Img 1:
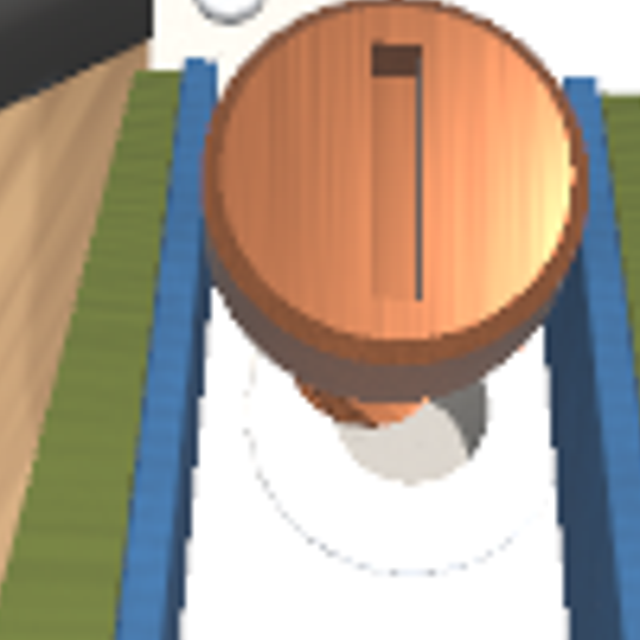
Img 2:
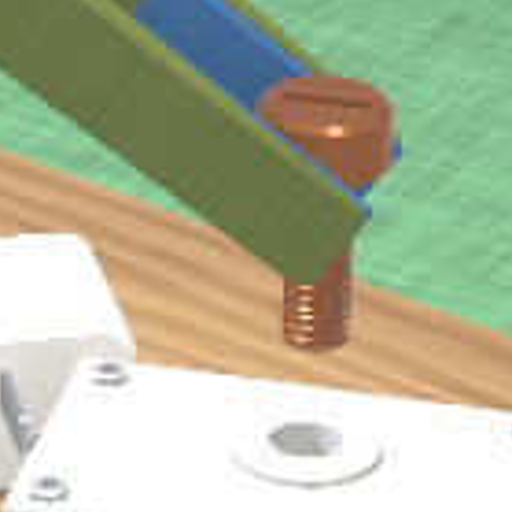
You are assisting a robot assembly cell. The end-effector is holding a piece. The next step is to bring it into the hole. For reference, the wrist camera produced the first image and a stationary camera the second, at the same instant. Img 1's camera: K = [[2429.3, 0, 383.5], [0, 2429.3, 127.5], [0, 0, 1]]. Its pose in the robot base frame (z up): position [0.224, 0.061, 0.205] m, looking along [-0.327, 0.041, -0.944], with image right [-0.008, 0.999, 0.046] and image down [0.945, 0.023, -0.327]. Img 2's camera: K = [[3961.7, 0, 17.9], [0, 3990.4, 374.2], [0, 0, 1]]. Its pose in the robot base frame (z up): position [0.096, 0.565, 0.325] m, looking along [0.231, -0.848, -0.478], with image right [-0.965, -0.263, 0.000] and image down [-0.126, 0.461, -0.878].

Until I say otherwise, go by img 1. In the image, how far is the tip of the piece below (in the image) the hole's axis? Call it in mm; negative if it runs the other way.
-0.1
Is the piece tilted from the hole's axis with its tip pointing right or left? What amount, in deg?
0.0 deg
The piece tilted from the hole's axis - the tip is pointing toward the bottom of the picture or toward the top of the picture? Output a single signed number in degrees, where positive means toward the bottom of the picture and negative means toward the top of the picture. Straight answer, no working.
0.0
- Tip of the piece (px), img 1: [366, 353]
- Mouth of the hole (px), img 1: [410, 406]
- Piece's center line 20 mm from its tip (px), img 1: [380, 266]
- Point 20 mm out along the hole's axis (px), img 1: [429, 335]
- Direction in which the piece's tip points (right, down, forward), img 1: [-0.05, 0.33, 0.94]
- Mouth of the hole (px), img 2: [306, 439]
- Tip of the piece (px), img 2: [315, 337]
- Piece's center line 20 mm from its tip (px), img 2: [320, 211]
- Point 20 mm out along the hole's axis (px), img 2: [311, 317]
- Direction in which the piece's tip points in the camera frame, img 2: [0.00, 0.88, 0.48]
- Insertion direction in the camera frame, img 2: [0.00, 0.88, 0.48]
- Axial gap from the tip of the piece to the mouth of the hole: 14.9 mm
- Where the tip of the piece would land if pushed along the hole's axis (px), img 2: [311, 427]
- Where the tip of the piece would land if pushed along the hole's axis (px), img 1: [358, 405]
